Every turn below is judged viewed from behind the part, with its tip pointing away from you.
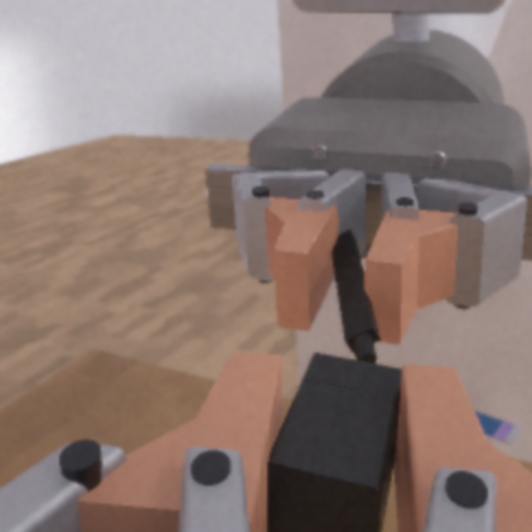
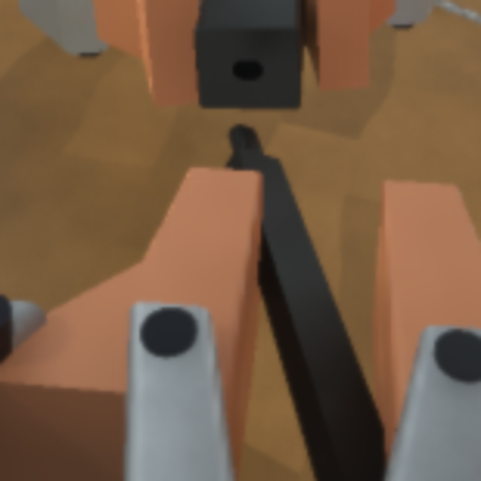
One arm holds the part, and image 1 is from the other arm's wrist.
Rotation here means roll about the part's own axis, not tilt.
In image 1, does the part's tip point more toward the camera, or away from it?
toward
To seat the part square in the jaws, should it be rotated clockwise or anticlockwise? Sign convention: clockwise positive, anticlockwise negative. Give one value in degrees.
-27.4
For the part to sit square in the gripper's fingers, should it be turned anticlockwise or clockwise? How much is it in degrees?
anticlockwise, 27.4 degrees
